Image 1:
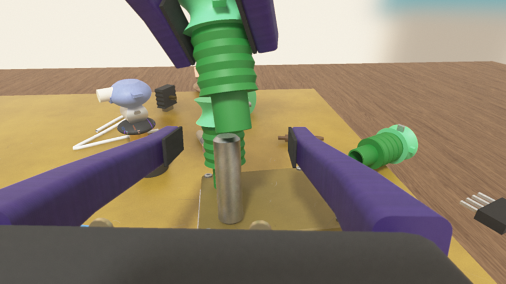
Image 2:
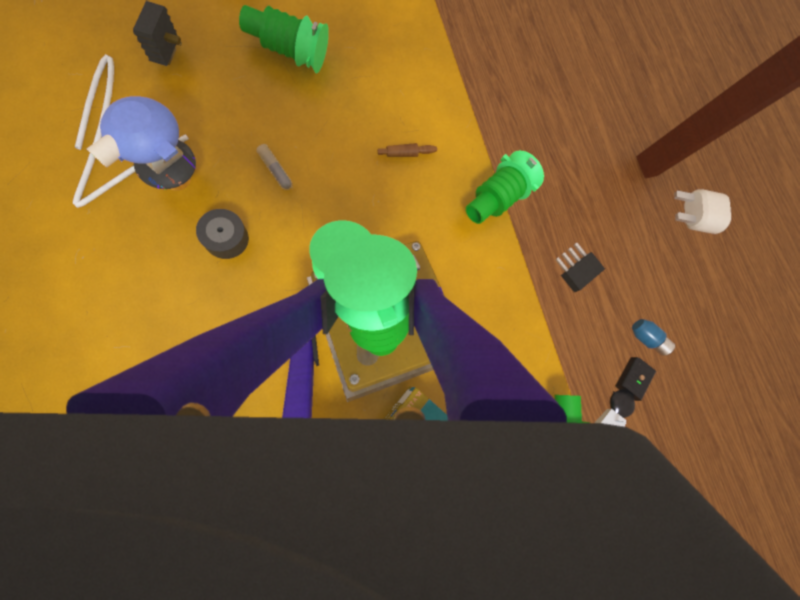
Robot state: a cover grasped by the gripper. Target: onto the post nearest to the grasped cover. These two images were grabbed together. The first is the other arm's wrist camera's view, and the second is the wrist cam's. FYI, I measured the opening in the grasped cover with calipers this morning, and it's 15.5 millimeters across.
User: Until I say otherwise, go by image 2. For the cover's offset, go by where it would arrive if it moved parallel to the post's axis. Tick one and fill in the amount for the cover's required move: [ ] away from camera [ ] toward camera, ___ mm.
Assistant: Away from camera, 4.2 mm
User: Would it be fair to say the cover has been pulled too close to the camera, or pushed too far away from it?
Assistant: pulled
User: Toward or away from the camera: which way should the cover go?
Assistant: Away from the camera
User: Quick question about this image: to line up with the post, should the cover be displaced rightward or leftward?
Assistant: It should be displaced leftward.
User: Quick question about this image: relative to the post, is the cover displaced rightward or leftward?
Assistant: It's displaced rightward.
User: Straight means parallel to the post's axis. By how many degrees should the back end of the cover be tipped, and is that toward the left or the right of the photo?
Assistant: 9.0°, toward the right.
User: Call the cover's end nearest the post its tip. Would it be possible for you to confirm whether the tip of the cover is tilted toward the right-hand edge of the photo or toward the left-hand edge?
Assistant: It is tilted toward the right-hand edge.
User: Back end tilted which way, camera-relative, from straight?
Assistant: Away from the camera.
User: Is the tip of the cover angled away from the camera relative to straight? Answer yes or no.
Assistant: no
